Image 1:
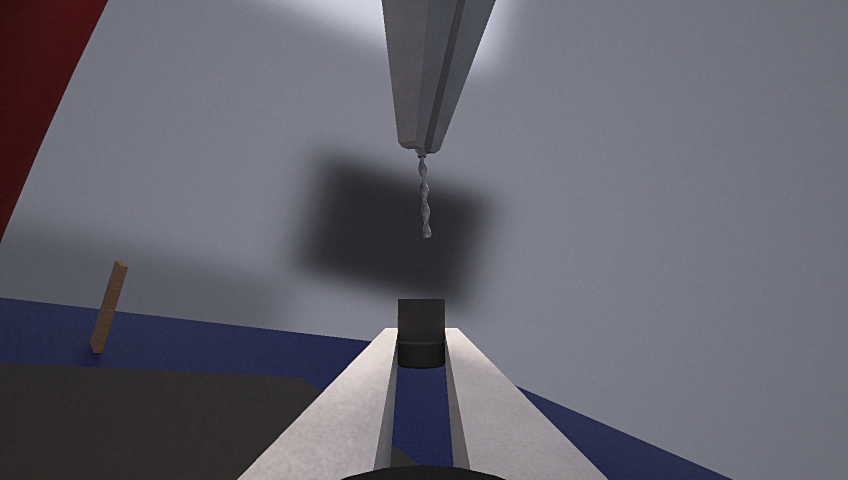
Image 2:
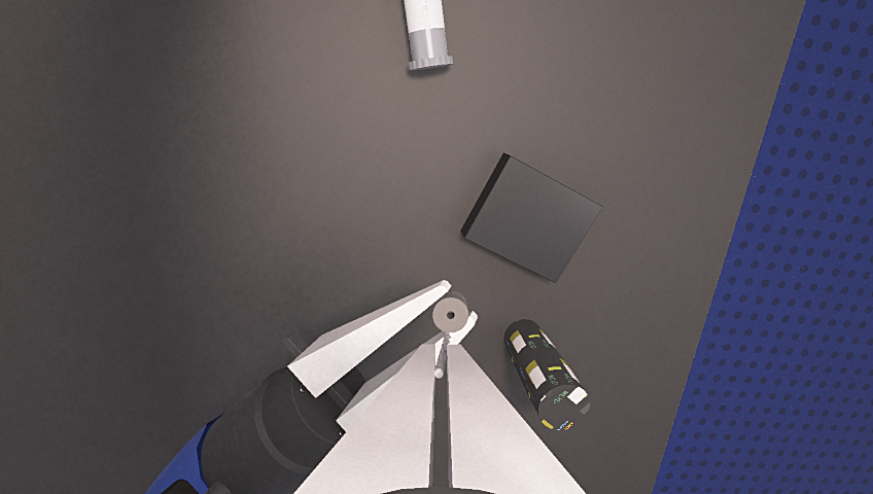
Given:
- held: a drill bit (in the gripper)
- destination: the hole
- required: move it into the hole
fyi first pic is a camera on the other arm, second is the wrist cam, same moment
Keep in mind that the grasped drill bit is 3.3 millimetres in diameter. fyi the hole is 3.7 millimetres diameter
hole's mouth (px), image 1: x=421, y=299
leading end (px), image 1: x=427, y=237
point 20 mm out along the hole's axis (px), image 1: x=421, y=245
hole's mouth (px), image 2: x=450, y=315
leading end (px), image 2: x=448, y=335
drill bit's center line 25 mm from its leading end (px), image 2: x=444, y=349
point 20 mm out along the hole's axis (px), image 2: x=450, y=325
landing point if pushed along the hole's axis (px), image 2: x=448, y=323
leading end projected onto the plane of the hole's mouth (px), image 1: x=427, y=299
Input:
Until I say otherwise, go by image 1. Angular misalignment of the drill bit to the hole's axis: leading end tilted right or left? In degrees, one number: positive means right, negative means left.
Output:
3
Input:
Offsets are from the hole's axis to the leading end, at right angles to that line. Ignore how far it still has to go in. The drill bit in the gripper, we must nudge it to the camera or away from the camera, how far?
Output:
Away from the camera, 3.3 mm.
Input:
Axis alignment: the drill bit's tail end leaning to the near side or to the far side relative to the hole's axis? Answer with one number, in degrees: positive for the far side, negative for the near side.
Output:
-1
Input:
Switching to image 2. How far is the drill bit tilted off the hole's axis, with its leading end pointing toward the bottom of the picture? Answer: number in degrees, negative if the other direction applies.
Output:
2
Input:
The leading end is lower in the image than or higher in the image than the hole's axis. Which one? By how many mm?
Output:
lower, 3.8 mm
